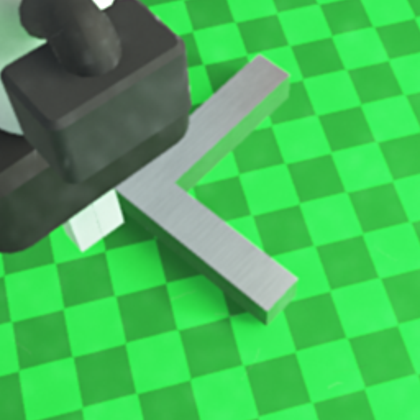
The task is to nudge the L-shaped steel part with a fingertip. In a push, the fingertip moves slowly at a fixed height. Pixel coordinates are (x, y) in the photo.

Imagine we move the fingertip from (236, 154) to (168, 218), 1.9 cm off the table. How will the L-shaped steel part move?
It slides along with almost no turn.
